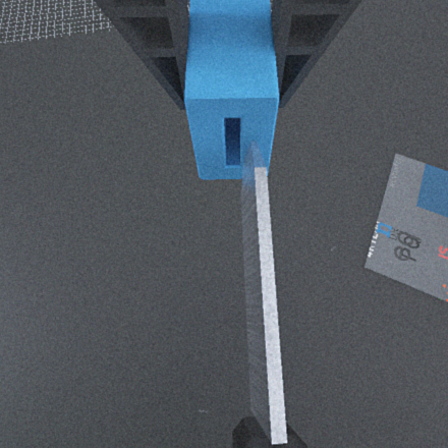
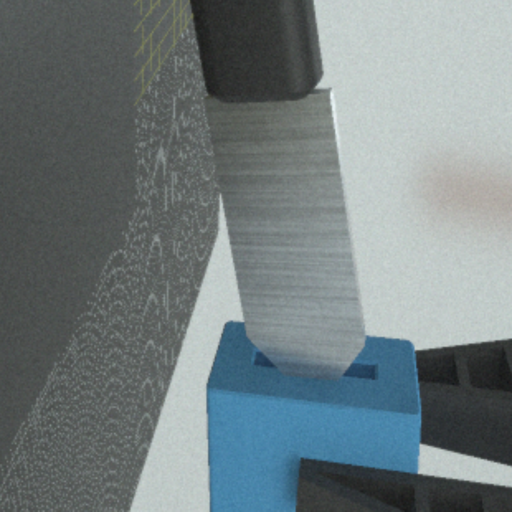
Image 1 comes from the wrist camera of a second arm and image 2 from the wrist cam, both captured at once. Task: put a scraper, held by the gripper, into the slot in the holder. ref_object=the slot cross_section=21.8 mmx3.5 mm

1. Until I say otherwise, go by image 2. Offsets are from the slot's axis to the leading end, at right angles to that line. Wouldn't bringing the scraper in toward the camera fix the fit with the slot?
No
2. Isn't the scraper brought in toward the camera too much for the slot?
Yes
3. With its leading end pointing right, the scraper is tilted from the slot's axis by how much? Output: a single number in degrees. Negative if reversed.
8
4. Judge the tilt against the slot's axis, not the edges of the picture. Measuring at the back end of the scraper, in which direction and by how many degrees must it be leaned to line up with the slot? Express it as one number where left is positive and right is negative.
-8°
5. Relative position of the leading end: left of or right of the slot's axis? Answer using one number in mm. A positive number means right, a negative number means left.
-0.4
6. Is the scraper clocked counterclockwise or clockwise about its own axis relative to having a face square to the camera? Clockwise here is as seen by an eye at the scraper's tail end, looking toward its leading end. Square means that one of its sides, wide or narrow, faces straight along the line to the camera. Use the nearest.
clockwise
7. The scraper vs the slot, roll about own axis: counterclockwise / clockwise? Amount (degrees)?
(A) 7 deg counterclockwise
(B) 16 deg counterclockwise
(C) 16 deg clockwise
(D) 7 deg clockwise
D
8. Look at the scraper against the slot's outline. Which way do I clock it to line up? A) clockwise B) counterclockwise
B
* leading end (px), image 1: [250, 148]
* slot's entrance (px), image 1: [232, 145]
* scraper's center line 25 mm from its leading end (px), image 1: [256, 262]
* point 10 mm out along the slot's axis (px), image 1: [233, 185]
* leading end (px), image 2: [311, 375]
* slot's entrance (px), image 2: [314, 363]
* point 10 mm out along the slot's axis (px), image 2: [314, 315]
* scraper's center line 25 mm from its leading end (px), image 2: [291, 249]
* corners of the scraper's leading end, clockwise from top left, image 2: [285, 370], [339, 375], [338, 380], [284, 375]
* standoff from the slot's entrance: 0.8 mm
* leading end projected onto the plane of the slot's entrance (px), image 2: [311, 379]
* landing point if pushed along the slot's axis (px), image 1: [249, 145]
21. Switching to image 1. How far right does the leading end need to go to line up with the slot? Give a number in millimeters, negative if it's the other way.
-3.9
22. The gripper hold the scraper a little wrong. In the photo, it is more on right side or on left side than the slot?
Right side
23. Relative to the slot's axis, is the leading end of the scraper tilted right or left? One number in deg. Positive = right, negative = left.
-1
